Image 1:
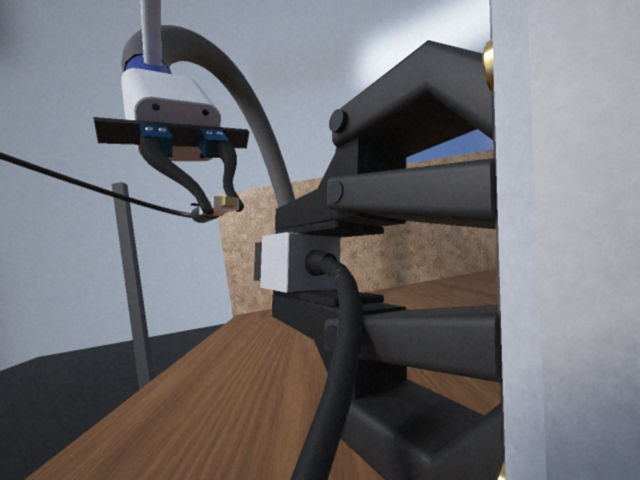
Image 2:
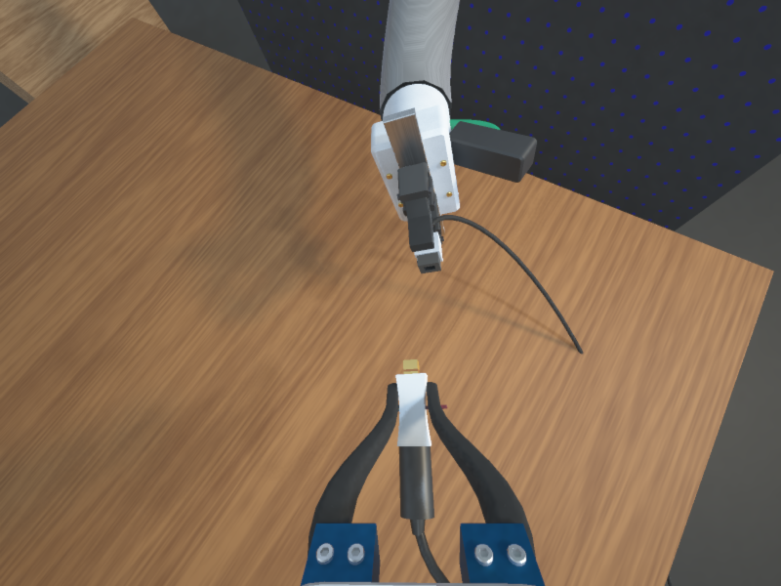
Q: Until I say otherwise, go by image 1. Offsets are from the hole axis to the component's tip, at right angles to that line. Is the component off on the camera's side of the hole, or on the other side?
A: the other side

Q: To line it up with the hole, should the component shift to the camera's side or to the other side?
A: the camera's side

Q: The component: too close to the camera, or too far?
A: Too far

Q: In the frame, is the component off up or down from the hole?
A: up

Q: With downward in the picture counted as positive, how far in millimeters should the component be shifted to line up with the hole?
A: +29 mm

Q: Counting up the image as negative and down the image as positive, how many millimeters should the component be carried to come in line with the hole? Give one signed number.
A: +29 mm
